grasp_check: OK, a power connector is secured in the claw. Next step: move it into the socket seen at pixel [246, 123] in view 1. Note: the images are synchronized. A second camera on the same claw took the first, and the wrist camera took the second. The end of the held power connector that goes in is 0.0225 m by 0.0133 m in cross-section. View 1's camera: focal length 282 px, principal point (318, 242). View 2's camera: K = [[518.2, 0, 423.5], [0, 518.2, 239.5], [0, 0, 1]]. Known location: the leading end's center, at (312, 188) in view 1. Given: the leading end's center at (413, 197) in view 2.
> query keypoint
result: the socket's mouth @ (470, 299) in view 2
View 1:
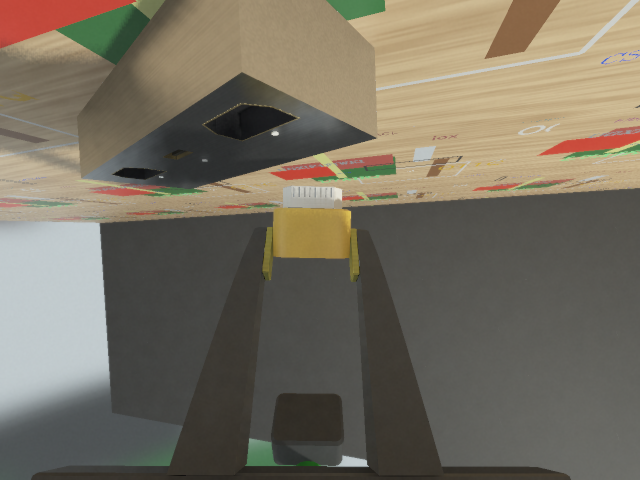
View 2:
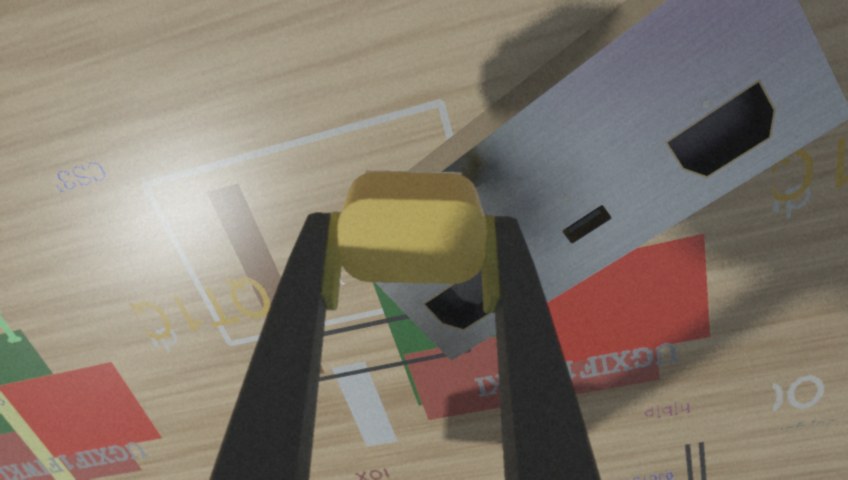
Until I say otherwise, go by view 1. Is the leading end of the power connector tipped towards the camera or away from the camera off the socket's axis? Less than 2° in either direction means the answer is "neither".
neither
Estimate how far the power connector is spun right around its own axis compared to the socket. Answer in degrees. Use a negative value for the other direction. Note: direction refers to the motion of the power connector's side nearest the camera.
+41
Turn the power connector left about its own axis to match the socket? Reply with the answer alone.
Yes
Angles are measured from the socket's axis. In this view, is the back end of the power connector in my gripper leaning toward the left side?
Yes
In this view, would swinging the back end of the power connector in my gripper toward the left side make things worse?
Yes
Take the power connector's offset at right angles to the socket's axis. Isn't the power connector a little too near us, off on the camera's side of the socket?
No
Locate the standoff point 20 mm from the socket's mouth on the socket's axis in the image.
(249, 201)
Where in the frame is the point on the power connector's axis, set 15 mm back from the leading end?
(311, 227)
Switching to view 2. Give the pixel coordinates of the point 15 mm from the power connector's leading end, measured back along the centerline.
(412, 221)
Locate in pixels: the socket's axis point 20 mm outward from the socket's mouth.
(473, 341)
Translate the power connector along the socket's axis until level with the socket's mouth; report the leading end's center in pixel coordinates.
(416, 181)
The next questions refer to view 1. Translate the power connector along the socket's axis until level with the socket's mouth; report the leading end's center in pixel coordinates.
(311, 158)
